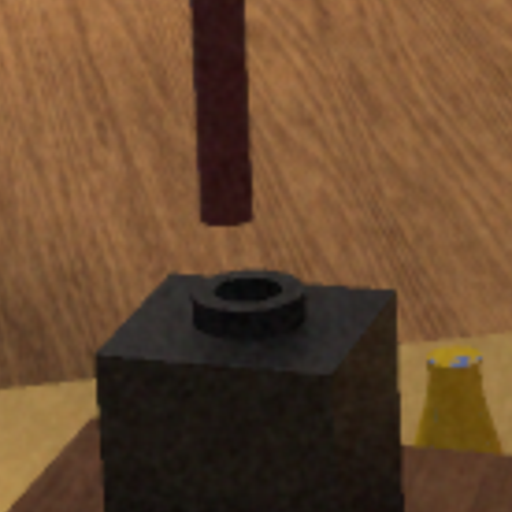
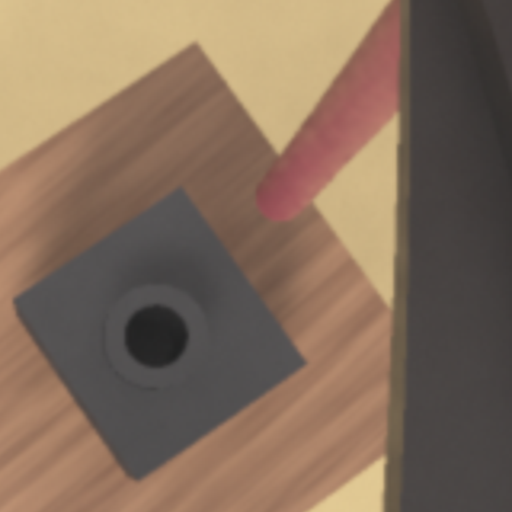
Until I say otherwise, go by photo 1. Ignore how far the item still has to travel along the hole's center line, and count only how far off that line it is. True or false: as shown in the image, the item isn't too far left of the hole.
False
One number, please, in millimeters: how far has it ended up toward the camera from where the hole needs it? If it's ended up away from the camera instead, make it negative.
+24.1 mm
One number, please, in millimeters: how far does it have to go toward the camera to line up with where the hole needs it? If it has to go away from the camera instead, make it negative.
-24.1 mm
